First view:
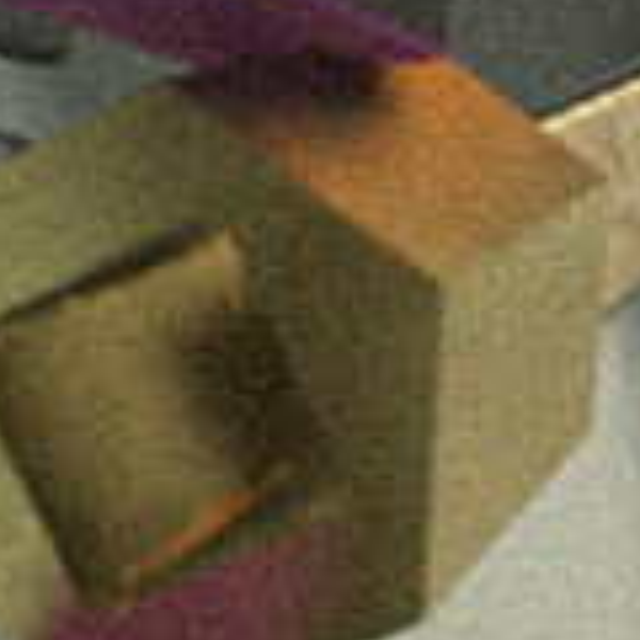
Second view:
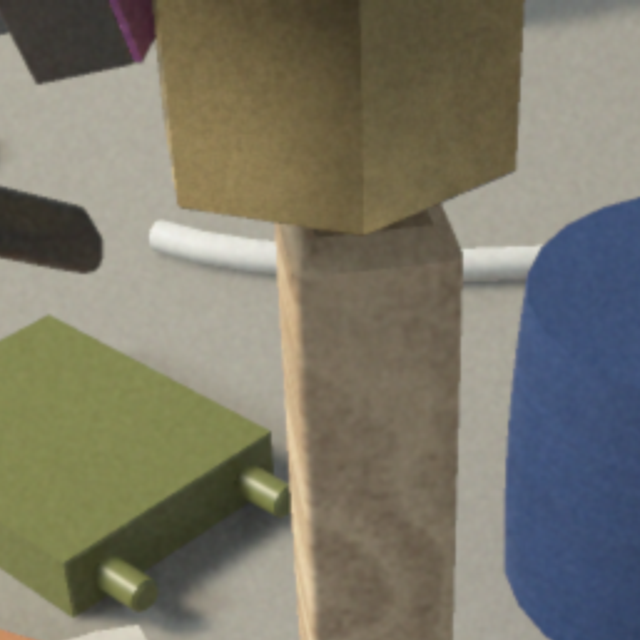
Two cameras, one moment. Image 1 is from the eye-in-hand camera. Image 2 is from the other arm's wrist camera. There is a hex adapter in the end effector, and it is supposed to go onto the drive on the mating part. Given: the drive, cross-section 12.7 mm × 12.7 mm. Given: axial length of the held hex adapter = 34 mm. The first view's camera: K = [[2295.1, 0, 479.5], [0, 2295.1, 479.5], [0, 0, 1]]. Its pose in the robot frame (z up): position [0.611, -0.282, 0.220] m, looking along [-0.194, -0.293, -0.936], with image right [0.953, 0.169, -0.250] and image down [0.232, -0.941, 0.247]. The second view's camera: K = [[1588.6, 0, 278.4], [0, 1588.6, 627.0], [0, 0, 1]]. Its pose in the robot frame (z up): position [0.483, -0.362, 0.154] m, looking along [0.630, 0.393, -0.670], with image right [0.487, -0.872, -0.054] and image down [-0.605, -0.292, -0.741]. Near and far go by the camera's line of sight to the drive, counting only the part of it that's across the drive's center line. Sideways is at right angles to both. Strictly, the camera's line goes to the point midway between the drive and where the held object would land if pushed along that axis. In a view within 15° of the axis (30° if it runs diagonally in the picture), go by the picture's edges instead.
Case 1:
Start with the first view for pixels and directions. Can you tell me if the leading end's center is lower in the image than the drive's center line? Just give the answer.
no
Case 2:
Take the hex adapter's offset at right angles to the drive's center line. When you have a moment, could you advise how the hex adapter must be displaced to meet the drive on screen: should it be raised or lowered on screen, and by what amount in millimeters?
Lowered, 2.1 mm
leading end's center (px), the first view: (389, 281)
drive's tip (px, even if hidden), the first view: (421, 307)
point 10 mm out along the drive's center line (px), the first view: (368, 340)
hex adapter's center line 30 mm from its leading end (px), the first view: (188, 399)
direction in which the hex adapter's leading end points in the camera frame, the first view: [0.24, -0.25, 0.94]
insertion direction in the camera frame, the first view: [0.25, -0.25, 0.94]
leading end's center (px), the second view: (333, 149)
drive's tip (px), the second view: (364, 203)
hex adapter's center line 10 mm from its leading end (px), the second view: (329, 11)
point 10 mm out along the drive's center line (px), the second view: (362, 72)
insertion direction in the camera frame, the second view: [0.05, 0.74, 0.67]
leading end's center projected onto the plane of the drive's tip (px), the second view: (335, 204)
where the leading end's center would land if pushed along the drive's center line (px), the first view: (411, 269)
